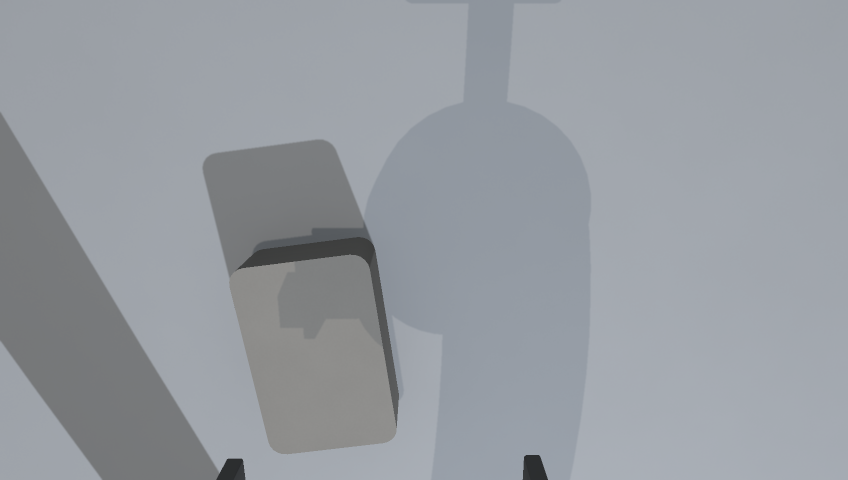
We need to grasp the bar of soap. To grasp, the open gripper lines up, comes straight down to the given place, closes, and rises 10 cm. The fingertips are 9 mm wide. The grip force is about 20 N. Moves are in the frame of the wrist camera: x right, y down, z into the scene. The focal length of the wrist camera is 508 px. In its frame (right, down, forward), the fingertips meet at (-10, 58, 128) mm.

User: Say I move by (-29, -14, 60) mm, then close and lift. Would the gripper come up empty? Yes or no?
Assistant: Yes
